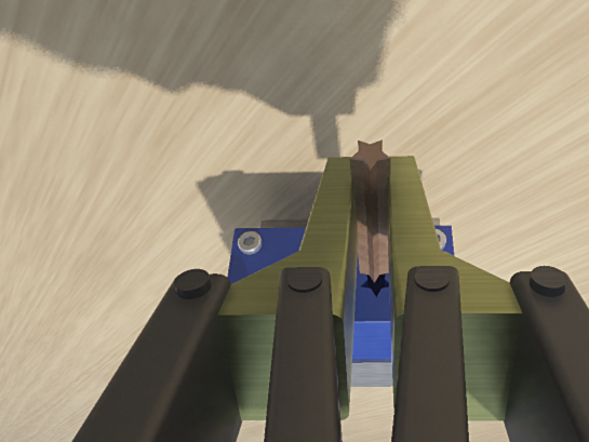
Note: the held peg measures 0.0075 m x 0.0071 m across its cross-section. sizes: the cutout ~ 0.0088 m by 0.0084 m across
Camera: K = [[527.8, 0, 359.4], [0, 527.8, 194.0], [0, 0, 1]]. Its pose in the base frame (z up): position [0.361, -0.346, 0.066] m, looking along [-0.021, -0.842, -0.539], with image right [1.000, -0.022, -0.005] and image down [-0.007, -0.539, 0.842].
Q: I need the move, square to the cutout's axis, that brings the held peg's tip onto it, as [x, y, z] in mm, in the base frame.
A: [0.4, 0.0, -0.7]
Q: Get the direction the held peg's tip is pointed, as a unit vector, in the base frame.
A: [0.02, -1.00, 0.02]
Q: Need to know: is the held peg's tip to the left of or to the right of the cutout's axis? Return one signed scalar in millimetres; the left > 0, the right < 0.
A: 0.4
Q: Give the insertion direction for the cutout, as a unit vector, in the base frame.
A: [0.02, -1.00, 0.00]
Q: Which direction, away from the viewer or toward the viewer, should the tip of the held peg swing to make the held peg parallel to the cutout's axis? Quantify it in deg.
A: 1° away
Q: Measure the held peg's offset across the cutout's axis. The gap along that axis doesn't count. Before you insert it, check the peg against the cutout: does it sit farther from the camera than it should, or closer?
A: Closer
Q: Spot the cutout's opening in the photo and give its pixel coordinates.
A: (376, 281)
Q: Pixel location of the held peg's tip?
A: (374, 269)
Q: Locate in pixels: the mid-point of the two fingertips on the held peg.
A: (372, 201)
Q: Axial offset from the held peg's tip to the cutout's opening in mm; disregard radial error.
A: 9.7 mm
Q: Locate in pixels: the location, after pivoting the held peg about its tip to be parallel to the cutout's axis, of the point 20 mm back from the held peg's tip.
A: (372, 231)
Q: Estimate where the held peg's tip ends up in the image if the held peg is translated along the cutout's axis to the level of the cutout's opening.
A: (374, 283)
